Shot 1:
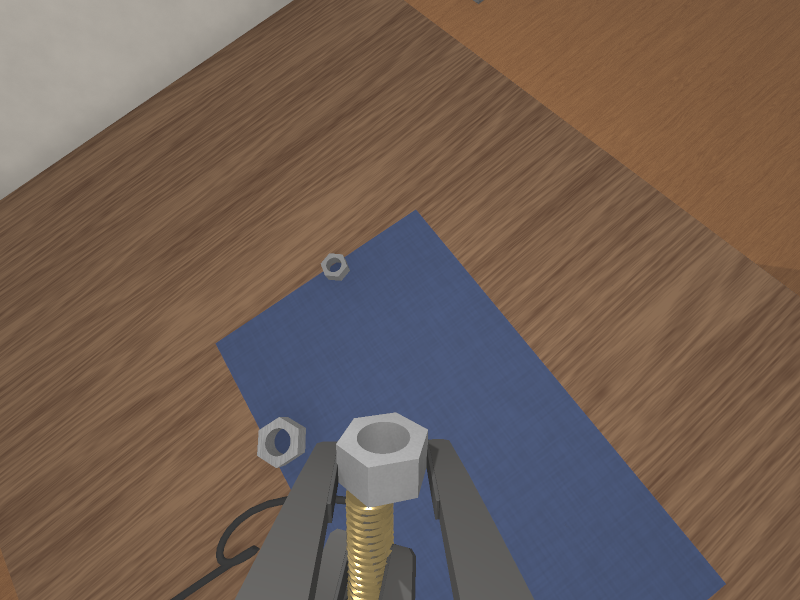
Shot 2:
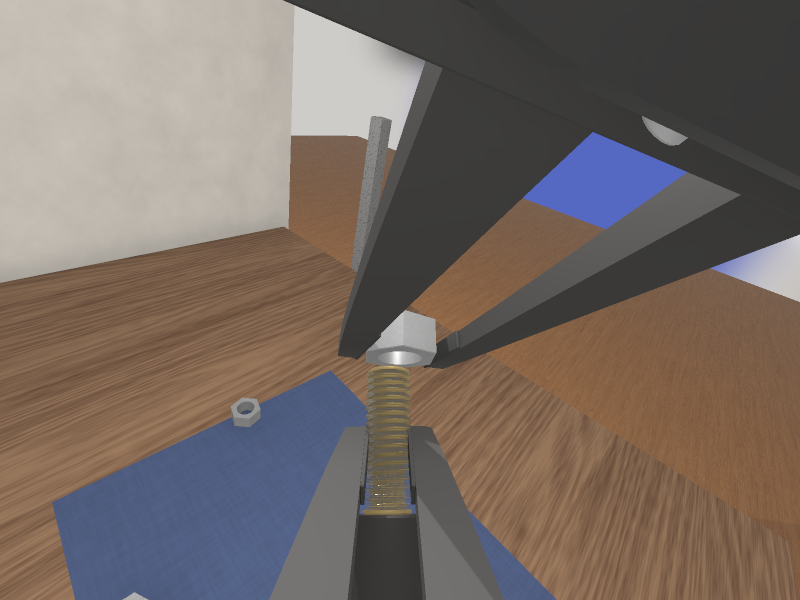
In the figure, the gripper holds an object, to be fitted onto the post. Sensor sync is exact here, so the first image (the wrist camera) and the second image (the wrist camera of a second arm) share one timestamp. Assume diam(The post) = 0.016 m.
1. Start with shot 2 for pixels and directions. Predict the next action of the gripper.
Swing the object's back end 2.4° to the far side, pivoting on its leading end. Shift the object 4.1 mm left and 2.0 mm to the near side. Then slide it straight on.
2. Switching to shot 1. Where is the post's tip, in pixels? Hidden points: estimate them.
(369, 491)
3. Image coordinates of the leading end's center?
(383, 473)
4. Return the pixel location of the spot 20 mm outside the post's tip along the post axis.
(368, 434)
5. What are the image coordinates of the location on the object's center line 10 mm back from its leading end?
(383, 446)
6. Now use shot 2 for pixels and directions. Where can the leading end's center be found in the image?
(399, 358)
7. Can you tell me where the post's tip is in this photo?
(388, 371)
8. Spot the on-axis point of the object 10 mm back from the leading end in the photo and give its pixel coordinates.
(400, 333)
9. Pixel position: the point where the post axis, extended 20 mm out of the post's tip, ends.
(389, 322)
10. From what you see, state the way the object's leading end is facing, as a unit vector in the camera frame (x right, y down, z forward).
[-0.01, 0.90, -0.44]
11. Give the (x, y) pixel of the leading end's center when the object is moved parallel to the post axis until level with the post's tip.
(399, 373)
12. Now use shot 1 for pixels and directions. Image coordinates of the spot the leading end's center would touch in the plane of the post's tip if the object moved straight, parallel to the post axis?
(383, 489)
